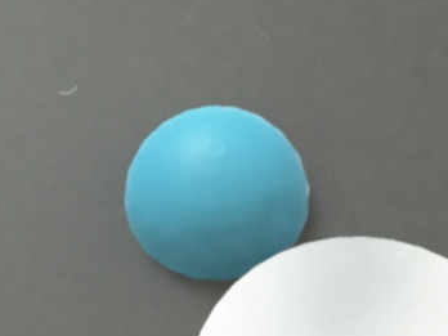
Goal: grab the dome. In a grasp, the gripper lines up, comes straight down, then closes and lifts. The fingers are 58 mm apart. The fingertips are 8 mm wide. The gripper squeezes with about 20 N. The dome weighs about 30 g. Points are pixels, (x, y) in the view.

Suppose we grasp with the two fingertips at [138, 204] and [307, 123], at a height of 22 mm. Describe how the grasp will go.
It slips out of the fingers as they lift.
